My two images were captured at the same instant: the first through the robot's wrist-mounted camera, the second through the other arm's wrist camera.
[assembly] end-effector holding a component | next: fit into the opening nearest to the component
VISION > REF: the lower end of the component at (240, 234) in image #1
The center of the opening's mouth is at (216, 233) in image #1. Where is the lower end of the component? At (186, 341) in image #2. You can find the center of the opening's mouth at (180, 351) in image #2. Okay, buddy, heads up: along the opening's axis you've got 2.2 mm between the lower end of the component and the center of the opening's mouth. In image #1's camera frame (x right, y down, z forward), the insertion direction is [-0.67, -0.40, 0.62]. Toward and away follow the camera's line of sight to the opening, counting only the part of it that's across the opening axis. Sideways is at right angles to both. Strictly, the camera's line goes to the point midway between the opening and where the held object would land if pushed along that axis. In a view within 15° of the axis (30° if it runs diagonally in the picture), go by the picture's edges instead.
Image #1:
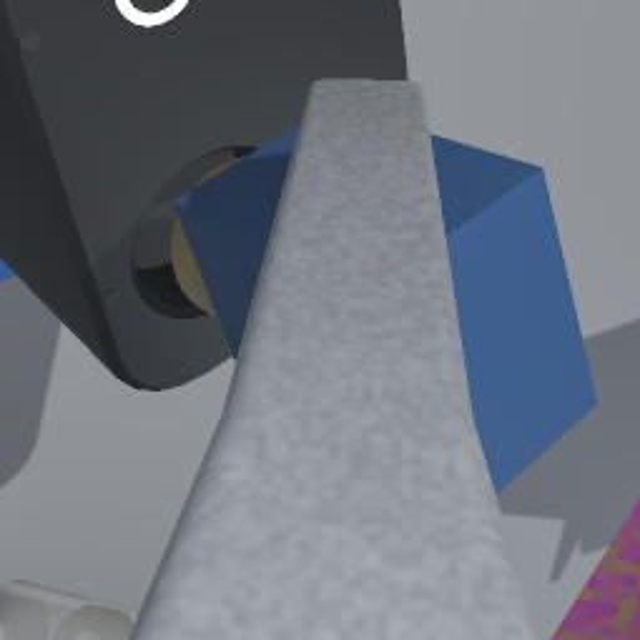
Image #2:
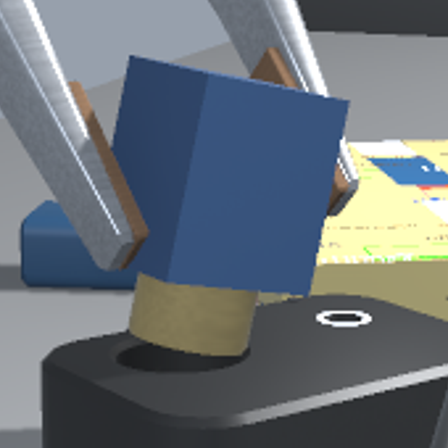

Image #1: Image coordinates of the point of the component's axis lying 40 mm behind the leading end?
(486, 351)
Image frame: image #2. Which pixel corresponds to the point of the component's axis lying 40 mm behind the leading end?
(238, 84)
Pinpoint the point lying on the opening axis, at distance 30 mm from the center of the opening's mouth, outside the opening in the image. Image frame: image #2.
(179, 160)
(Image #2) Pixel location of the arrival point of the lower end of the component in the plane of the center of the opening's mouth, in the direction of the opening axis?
(186, 354)
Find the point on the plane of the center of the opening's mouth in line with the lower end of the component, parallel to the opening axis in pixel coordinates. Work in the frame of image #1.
(229, 225)
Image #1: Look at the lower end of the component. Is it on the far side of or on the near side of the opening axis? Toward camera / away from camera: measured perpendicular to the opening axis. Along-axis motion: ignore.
far side
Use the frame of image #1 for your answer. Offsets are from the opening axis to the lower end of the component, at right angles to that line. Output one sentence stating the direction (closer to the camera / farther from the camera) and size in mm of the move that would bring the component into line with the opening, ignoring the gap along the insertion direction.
Move it 1 mm closer to the camera.
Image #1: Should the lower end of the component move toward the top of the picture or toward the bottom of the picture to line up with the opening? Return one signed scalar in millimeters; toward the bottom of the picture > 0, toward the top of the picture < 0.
+2
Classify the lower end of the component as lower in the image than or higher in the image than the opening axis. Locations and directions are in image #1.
higher
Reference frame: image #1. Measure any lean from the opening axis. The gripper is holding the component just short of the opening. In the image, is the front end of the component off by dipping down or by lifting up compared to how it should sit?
down
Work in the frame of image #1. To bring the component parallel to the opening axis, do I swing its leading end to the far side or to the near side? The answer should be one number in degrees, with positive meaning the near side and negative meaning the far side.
+11
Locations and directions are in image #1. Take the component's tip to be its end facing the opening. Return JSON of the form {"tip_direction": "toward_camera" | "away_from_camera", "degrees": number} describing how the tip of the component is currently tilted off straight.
{"tip_direction": "away_from_camera", "degrees": 11}
